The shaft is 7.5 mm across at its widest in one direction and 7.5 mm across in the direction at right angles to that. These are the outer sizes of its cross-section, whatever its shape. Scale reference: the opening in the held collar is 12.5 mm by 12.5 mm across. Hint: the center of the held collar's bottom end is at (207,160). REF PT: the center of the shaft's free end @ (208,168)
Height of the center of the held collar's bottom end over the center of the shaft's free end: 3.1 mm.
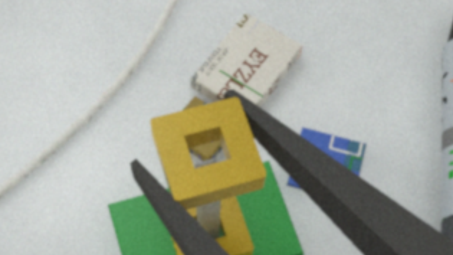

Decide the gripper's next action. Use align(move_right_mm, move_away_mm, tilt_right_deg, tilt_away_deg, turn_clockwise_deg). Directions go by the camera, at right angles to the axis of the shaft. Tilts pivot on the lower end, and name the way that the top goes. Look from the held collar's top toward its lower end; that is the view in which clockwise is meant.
align(0.4, -1.5, 0, 0, 0)
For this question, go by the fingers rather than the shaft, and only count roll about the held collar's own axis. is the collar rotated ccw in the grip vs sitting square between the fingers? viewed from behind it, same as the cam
no
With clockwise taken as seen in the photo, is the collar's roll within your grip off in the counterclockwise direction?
No
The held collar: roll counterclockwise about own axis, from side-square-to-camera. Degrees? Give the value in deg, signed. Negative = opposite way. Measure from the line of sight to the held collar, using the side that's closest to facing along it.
18
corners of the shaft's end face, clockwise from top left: (200,164), (213,161), (217,172), (204,176)
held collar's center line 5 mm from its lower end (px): (207,153)
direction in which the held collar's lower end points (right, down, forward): [-0.05, 0.34, 0.94]
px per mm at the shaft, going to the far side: 2.6
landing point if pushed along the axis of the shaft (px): (207,164)
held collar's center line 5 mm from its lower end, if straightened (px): (207,153)
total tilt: 0°
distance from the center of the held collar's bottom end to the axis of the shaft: 0.0016 m
